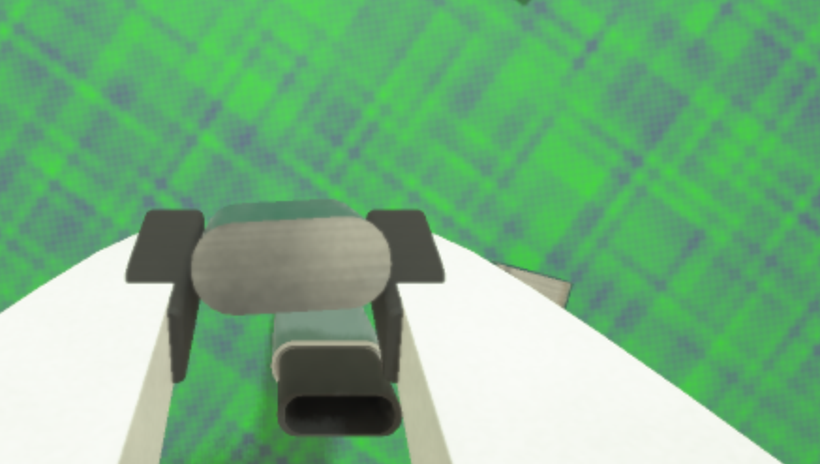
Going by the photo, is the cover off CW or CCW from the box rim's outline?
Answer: It's off 3° CCW.
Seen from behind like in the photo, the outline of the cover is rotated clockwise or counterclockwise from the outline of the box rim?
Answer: counterclockwise
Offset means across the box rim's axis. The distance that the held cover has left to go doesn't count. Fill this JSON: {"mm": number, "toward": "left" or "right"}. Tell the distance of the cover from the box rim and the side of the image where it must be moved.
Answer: {"mm": 7.7, "toward": "right"}
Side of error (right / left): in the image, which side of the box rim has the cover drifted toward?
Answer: Left
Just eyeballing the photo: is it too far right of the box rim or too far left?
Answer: It's too far left.
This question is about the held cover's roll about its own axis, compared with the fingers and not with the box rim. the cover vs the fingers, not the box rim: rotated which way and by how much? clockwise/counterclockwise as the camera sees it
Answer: counterclockwise, 3°
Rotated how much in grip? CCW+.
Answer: +3°
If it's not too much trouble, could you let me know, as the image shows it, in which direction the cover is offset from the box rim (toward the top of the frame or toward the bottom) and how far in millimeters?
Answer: Toward the top of the frame, 24.4 mm
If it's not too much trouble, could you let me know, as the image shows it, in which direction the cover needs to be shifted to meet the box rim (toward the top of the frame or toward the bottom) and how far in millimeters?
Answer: Toward the bottom of the frame, 24.4 mm
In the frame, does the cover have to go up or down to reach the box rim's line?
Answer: It has to go down in the frame.
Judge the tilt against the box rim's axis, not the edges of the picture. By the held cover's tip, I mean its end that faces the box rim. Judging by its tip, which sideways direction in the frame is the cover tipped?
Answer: Left
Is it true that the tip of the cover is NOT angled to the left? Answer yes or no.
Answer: no
